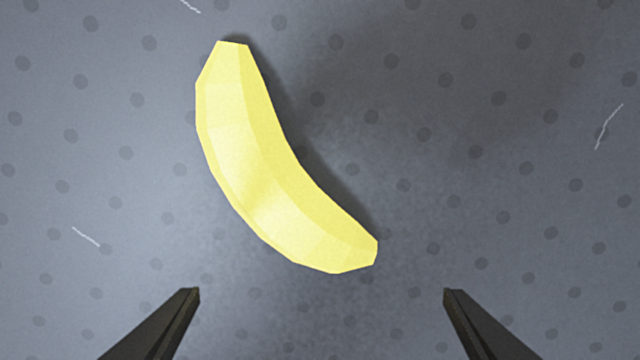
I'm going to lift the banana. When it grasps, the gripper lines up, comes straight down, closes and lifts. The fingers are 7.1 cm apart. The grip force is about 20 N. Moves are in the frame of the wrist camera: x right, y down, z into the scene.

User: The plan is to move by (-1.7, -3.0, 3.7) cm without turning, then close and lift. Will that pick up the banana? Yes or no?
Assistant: No
